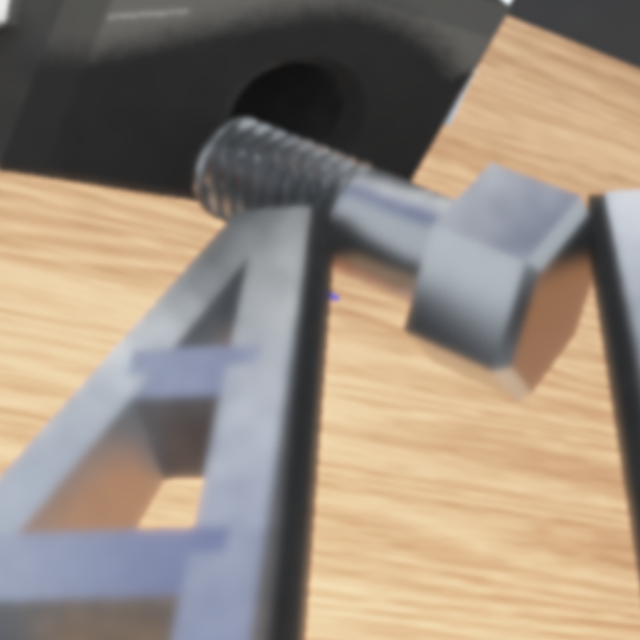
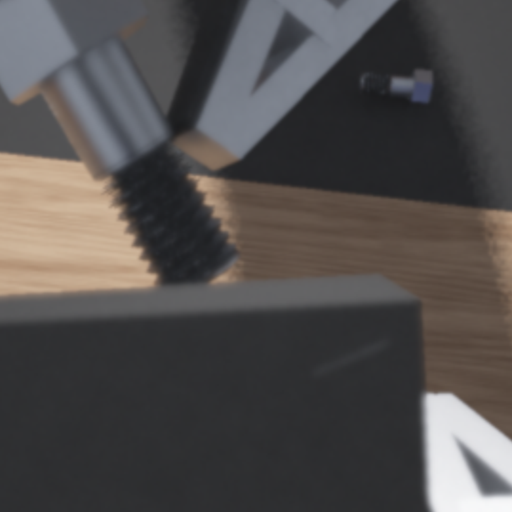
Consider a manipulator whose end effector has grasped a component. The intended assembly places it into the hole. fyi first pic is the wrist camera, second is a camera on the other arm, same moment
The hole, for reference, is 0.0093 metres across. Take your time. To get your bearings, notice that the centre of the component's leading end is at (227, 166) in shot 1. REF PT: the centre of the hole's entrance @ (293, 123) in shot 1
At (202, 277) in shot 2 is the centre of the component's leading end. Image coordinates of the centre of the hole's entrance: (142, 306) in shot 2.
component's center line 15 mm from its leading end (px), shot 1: (396, 236)
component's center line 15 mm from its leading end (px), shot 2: (113, 121)
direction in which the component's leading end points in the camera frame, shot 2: [0.51, 0.82, 0.26]
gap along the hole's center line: 2.6 mm
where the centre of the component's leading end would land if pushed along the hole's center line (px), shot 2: (203, 308)
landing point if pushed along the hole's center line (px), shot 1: (217, 146)
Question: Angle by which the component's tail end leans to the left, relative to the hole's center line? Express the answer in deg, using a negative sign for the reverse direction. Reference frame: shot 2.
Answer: +27
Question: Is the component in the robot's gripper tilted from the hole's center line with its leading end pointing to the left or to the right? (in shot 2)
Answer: right
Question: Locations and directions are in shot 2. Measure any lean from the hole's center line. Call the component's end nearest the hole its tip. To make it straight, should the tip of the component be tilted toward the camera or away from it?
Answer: The tip should be tilted 19° toward the camera.
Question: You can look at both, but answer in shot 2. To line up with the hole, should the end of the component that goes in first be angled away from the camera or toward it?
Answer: toward
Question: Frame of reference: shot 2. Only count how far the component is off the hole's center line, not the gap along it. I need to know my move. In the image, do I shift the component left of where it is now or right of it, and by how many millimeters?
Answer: Left of it, 5.2 mm
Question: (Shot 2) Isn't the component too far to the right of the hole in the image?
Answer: Yes
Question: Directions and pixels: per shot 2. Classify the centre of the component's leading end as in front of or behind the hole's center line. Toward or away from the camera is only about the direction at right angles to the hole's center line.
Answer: behind
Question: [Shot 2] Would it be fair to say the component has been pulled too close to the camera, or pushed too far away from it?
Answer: pushed
